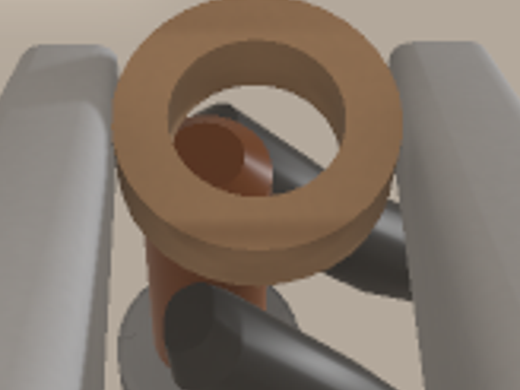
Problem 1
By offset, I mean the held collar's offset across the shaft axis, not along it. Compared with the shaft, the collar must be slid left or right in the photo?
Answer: Left
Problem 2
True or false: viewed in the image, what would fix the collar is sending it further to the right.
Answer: False
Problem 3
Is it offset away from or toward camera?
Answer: Toward
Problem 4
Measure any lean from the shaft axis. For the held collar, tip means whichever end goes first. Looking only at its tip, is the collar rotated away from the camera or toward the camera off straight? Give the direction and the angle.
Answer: Away from the camera, 5.7°
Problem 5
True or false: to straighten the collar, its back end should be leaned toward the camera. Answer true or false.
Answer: false
